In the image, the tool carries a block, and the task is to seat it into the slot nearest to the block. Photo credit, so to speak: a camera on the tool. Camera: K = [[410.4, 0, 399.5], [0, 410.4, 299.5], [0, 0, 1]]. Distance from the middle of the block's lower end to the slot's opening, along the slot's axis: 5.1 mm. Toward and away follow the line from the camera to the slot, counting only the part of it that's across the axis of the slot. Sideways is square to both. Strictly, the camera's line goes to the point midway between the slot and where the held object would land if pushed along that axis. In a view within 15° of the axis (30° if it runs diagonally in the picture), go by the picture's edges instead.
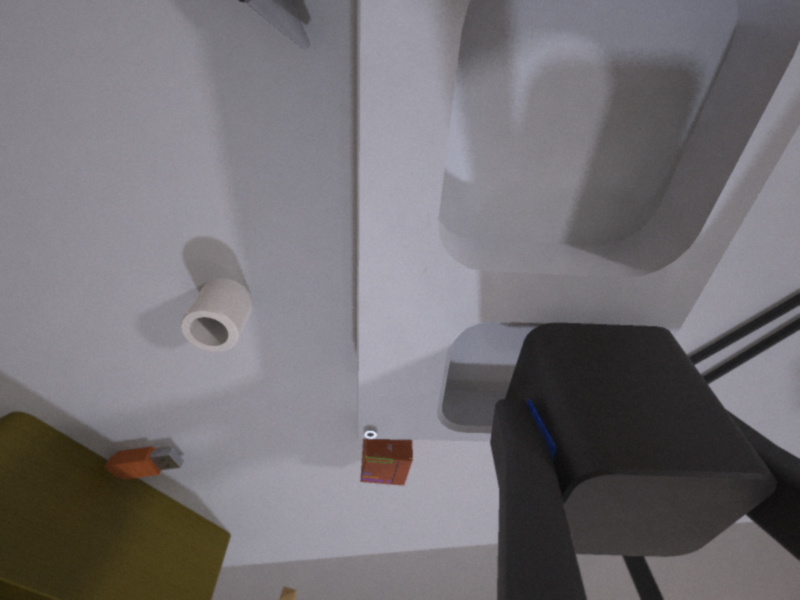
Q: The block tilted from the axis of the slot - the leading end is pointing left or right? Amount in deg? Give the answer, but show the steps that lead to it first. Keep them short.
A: Leading end at (581, 372)
30 mm back along its center line: (615, 454)
If it were straight, that would be at (621, 449)
The difference has a component of 6.8 px left
At about 3.76 px/mm, that's 6.8 / 3.76 = 1.8 mm
Its rear end leans asin(1.8 / 30) = 3° that way, so its leading end points right
Answer: right, 3°

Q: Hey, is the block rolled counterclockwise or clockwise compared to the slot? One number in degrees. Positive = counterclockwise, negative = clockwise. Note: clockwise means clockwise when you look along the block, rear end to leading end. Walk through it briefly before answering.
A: Across its leading end, its midline runs from (515, 370) to (646, 375)
Matched to the slot, that would run from (515, 369) to (645, 376)
So it's rolled about 1° counterclockwise
Answer: 1

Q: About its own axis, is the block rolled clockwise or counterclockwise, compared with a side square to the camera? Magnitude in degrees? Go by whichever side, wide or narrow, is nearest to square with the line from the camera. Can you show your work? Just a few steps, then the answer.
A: Across its leading end, its midline runs from (515, 370) to (646, 375)
Square to the camera, that would run from (517, 392) to (651, 350)
So it's rolled about 31° clockwise
Answer: clockwise, 31°

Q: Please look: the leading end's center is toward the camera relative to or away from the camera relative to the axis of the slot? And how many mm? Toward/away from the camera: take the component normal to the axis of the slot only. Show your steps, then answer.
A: Leading end at (581, 372), slot at (519, 384)
Gap along the axis ≈ 5.1 mm
Pushed straight in, it lands at (575, 362)
Its miss has a component of 3.0 px toward the camera
Scale that way ≈ 1.91 px/mm
Offset = 3.0 / 1.91 = 1.6 mm
Answer: toward, 1.6 mm

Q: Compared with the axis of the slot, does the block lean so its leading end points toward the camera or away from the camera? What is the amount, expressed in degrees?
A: toward, 3°

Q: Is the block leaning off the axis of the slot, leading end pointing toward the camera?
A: yes

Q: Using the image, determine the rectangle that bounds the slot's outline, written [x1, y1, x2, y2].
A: [439, 325, 616, 432]

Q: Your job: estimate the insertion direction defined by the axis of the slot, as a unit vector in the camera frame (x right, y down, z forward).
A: [-0.02, -0.58, 0.82]

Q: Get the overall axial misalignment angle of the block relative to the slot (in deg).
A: 5°
